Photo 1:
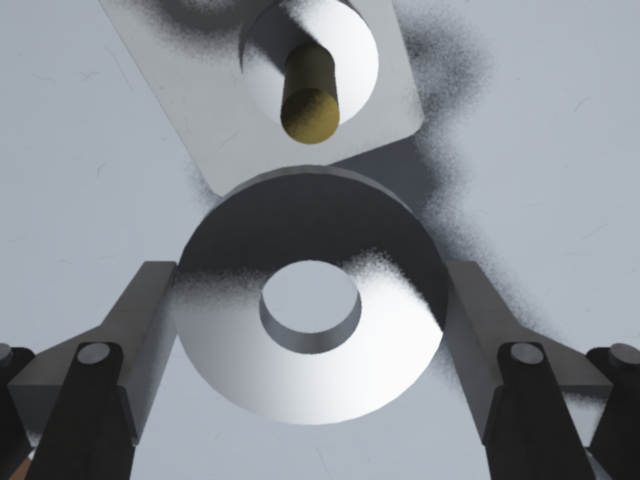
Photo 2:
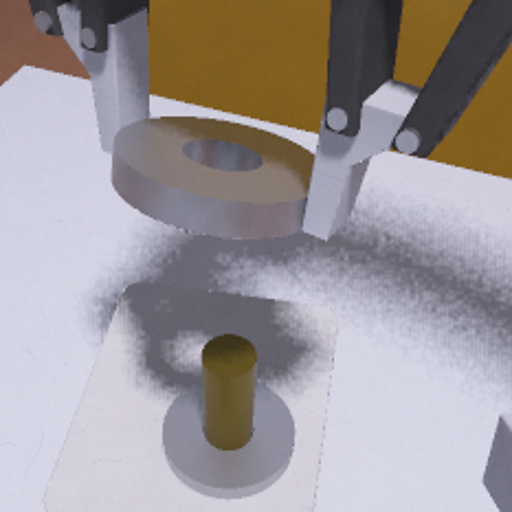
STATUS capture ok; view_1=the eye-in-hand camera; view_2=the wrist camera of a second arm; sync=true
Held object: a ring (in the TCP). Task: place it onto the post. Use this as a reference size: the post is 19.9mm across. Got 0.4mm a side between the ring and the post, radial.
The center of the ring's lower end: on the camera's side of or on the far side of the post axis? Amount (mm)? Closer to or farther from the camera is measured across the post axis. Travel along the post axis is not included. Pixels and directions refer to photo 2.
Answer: camera's side, 5.9 mm
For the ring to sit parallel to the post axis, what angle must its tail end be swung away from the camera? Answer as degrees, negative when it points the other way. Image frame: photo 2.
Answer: -15
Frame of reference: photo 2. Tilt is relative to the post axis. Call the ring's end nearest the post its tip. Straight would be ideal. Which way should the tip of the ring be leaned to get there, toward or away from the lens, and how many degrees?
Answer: Away from the lens, 15°
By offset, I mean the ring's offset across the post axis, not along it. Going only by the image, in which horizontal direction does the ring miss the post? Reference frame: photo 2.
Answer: Leftward
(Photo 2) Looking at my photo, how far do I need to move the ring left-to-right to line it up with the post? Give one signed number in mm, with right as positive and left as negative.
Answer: +3.8 mm
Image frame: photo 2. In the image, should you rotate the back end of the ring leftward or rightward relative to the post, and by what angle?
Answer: Leftward, 10°
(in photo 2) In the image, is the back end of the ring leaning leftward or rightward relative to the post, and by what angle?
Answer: Rightward, 10°
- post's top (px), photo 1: (310, 117)
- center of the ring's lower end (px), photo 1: (310, 290)
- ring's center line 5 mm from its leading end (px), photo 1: (310, 300)
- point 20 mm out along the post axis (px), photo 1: (310, 144)
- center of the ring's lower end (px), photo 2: (216, 189)
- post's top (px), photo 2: (228, 355)
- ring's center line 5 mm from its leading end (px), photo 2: (219, 171)
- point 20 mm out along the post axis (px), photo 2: (229, 318)
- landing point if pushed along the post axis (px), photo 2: (218, 368)
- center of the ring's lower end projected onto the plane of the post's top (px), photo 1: (310, 136)
